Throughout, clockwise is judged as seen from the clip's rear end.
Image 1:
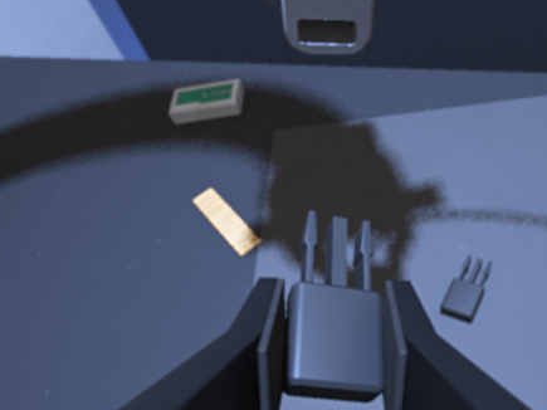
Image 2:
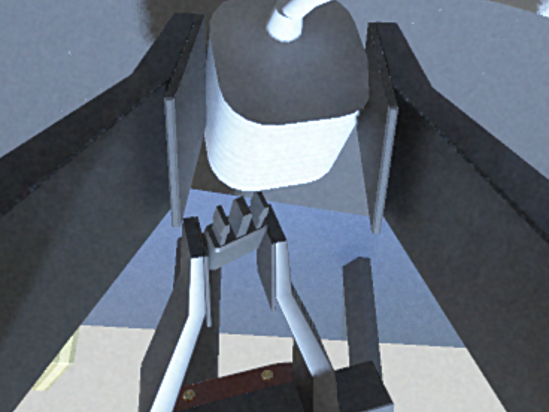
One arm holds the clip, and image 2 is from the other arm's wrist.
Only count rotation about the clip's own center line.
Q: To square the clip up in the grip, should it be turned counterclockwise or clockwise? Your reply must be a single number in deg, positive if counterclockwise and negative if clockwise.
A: 15
